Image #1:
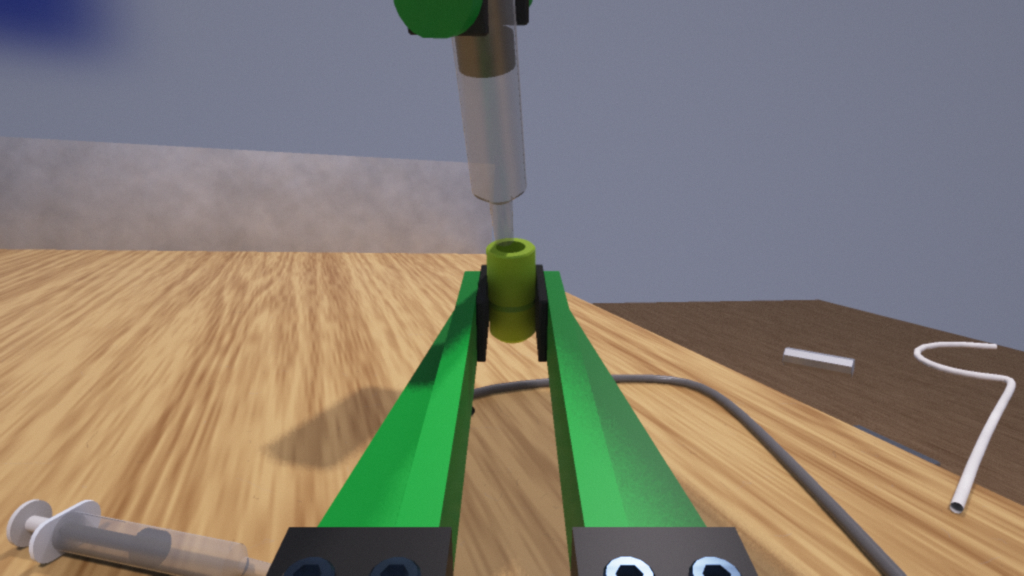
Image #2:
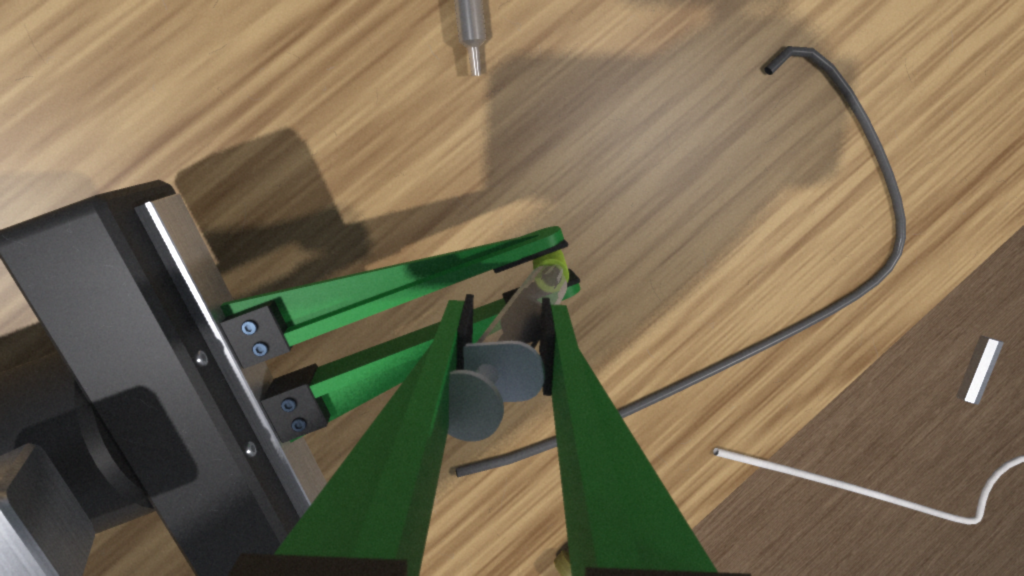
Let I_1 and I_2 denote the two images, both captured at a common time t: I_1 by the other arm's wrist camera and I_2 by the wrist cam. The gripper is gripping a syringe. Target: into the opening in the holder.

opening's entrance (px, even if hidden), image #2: [551, 276]
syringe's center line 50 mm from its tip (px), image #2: [519, 326]
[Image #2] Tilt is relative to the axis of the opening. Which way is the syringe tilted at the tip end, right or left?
Right
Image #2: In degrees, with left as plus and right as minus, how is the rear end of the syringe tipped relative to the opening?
+14°
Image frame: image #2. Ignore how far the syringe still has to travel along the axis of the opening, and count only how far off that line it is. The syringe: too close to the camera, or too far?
Too close
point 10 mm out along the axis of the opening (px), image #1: [509, 206]
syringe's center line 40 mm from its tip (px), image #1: [488, 77]
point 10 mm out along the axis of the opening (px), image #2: [553, 284]
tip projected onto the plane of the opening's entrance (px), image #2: [556, 270]
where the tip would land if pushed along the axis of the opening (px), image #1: [504, 243]
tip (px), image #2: [556, 270]
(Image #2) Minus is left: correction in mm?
-2.0 mm
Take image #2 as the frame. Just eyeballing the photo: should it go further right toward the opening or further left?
It should go further left.
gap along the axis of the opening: 0.7 mm
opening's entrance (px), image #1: [510, 246]
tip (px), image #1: [504, 240]
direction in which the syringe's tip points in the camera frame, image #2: [0.25, -0.31, 0.92]
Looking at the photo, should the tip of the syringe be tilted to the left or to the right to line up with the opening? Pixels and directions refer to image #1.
To the left.
